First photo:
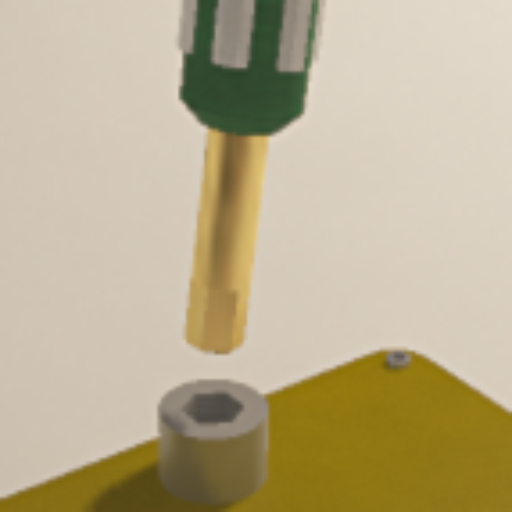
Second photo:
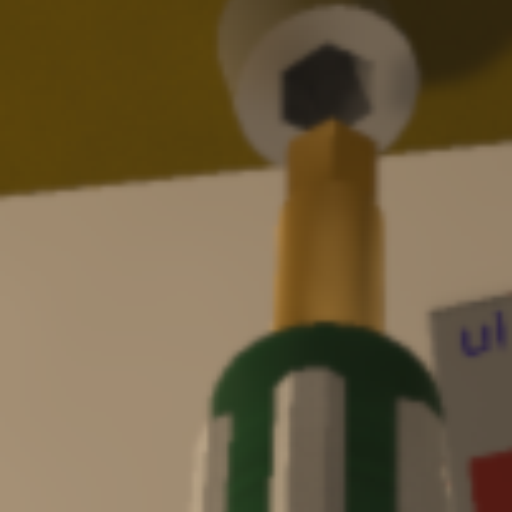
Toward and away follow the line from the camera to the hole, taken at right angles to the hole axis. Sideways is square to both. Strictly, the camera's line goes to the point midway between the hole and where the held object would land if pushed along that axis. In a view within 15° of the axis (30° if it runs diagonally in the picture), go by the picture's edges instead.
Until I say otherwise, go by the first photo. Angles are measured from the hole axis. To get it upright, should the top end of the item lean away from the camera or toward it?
toward
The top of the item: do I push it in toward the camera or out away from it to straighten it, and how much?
In toward the camera, 10 degrees
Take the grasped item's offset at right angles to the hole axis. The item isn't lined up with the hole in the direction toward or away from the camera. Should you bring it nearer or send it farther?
Nearer
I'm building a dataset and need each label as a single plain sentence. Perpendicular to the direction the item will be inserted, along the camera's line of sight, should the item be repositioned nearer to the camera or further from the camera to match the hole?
It should be repositioned nearer to the camera.
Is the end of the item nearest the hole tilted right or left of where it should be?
left
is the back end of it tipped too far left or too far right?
right
